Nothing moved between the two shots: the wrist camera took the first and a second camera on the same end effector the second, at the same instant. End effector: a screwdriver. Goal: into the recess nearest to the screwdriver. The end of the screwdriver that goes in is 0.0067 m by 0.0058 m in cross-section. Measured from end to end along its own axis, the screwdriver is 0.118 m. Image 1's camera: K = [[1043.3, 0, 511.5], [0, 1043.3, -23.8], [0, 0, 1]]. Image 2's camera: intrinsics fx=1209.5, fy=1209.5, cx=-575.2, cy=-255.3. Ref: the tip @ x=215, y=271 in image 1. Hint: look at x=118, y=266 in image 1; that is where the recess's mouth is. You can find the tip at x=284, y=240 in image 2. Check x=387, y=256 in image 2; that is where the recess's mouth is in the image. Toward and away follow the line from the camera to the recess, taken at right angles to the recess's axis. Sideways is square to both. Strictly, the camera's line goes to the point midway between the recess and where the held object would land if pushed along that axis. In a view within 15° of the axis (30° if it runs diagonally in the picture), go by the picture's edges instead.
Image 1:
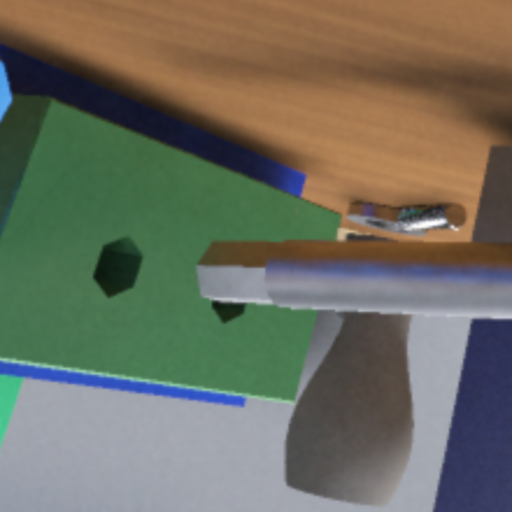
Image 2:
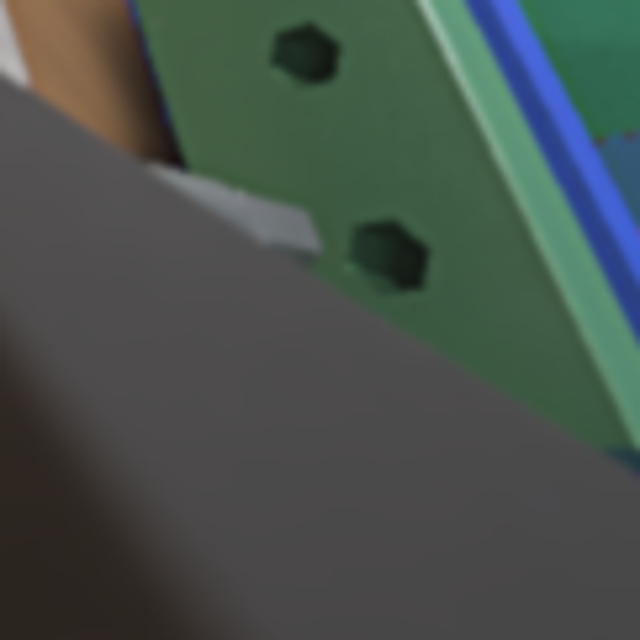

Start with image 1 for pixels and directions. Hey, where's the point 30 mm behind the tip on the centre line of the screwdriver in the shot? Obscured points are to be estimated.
x=451, y=278
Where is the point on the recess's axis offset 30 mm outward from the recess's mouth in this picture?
x=319, y=302
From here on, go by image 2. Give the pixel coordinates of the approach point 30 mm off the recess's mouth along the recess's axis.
x=203, y=190
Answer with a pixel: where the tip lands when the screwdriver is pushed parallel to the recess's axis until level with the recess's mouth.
x=378, y=273
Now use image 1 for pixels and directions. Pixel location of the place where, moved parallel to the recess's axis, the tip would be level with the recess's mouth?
x=114, y=253
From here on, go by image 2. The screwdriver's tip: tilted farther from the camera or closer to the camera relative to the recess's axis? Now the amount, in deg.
closer, 4.2 degrees
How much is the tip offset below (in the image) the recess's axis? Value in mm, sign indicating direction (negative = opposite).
1.7
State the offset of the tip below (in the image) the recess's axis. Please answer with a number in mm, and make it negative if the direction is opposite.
1.7
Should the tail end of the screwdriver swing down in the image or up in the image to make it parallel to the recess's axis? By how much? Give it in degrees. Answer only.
up, 3.7 degrees
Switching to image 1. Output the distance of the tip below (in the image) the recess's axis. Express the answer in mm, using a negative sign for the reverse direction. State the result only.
-1.3
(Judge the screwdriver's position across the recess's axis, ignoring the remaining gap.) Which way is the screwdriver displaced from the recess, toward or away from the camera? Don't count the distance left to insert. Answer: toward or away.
toward
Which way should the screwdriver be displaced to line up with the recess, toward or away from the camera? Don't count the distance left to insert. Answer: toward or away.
away
